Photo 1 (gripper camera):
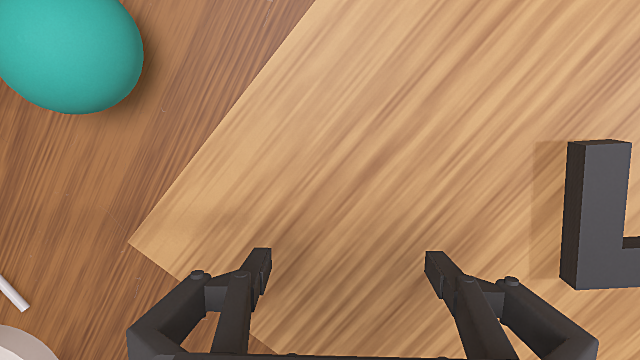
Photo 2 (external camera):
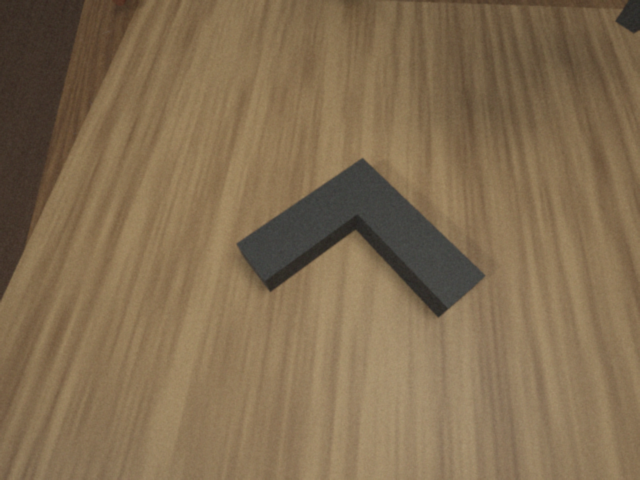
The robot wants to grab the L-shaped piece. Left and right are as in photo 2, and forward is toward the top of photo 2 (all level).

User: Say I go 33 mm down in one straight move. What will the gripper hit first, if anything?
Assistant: Nothing
